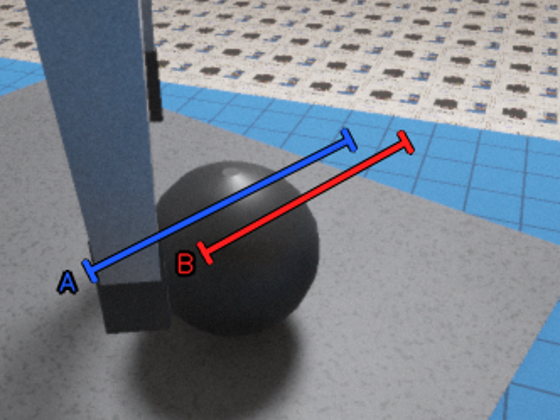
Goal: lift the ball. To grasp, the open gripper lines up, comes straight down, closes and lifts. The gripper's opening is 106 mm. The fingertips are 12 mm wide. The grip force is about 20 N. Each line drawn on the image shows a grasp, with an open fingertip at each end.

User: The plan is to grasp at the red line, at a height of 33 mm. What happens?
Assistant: A finger hits the ball on the way in.
